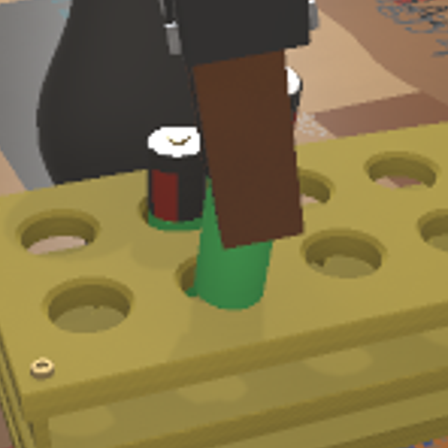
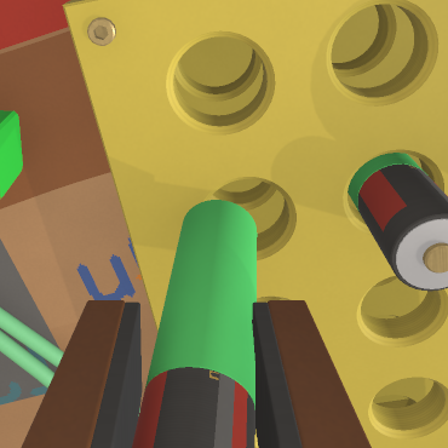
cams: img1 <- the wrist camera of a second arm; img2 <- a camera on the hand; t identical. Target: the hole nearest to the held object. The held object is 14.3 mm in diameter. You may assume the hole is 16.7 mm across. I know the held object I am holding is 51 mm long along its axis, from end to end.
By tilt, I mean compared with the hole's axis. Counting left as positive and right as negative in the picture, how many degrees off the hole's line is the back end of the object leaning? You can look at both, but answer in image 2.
8°
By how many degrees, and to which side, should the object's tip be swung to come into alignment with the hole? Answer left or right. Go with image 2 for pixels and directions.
8 degrees, left
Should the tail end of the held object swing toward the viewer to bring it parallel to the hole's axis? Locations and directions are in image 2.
Yes
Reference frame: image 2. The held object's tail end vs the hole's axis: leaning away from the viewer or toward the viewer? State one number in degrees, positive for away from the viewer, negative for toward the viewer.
+4
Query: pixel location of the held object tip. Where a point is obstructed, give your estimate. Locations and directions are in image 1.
(229, 287)
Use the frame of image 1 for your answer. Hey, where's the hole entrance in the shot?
(219, 277)
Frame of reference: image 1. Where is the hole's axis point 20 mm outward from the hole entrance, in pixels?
(220, 194)
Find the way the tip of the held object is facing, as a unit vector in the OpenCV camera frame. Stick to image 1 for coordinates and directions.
[-0.20, 0.71, 0.68]
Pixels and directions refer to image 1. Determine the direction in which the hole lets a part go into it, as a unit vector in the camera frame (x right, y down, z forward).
[-0.08, 0.79, 0.61]
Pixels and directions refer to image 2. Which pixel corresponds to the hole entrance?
(247, 220)
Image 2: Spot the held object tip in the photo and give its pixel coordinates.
(219, 229)
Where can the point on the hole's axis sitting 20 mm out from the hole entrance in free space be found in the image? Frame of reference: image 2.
(260, 296)
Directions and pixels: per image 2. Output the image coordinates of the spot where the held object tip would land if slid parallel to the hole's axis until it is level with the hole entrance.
(219, 225)
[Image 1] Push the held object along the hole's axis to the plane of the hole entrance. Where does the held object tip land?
(228, 291)
